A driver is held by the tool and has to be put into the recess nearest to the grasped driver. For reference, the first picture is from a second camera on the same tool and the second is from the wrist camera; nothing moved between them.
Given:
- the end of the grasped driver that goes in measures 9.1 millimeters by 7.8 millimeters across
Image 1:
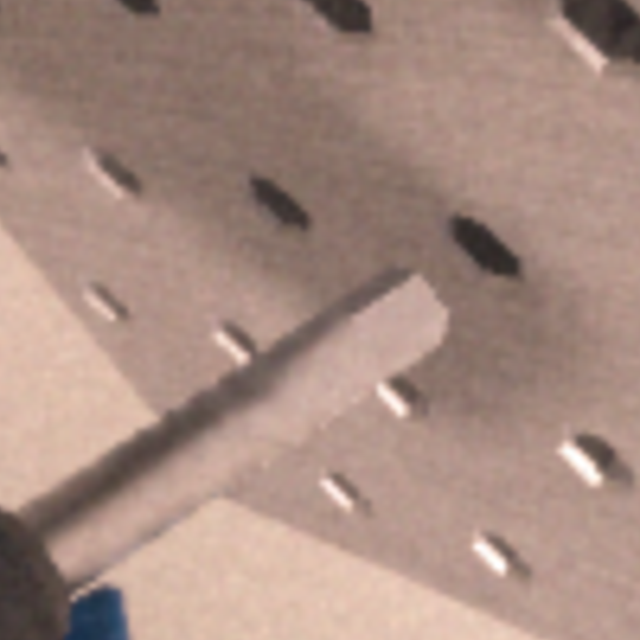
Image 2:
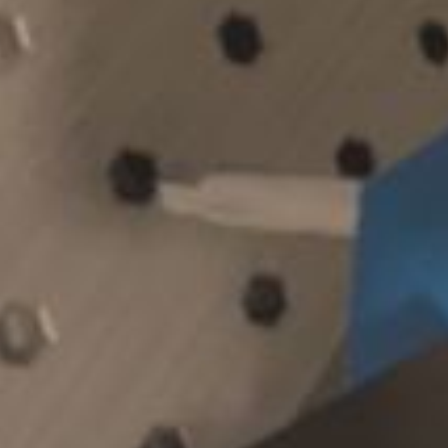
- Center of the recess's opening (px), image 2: (138, 176)
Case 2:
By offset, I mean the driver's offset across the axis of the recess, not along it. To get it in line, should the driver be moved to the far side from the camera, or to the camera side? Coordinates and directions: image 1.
To the far side from the camera, 2.8 mm.
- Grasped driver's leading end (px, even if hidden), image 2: (176, 187)
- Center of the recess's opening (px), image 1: (480, 252)
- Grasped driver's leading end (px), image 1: (419, 302)
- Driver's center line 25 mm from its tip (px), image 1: (232, 427)
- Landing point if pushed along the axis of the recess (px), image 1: (476, 232)
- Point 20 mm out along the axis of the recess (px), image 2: (199, 161)
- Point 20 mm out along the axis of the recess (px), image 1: (366, 394)
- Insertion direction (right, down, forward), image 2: [-0.62, 0.05, 0.78]
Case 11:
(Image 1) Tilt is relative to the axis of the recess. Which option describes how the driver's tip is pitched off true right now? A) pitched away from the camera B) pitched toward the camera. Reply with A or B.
A
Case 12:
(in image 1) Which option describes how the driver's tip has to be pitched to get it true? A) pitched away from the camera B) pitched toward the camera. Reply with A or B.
B
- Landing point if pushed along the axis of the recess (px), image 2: (147, 193)
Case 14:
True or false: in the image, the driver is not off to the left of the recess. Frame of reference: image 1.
False
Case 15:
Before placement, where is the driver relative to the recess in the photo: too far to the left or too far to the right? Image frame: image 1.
It's too far to the left.
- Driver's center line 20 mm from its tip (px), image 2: (267, 199)
